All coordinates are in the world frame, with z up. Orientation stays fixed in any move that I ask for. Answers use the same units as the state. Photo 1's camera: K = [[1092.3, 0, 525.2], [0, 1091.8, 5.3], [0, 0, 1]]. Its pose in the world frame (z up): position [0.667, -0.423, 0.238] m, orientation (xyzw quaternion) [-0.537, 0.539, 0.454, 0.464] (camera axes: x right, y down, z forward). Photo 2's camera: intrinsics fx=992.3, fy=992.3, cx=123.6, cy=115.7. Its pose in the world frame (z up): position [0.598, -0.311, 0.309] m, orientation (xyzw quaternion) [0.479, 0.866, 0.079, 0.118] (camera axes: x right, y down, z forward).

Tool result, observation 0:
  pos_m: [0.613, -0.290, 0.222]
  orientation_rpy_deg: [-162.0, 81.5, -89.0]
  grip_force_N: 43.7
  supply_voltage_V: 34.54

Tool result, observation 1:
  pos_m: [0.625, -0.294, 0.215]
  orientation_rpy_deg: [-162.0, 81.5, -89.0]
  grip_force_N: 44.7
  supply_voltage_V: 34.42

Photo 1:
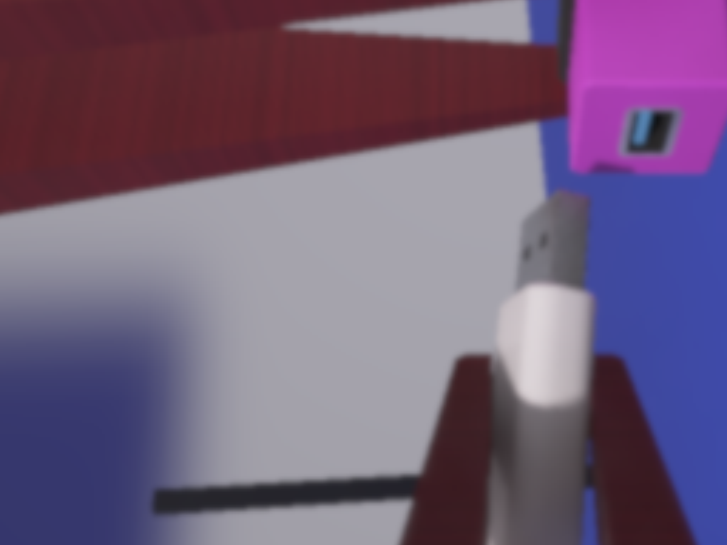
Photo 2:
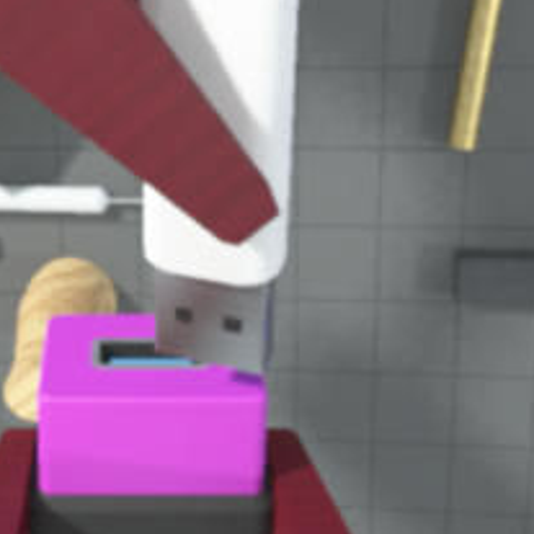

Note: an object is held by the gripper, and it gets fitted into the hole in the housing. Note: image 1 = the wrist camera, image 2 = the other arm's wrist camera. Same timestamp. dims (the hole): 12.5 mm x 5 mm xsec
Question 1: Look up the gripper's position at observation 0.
[0.613, -0.290, 0.222]

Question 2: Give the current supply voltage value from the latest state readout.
34.42 V

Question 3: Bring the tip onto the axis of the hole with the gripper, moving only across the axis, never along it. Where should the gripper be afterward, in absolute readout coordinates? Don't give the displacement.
[0.628, -0.301, 0.204]
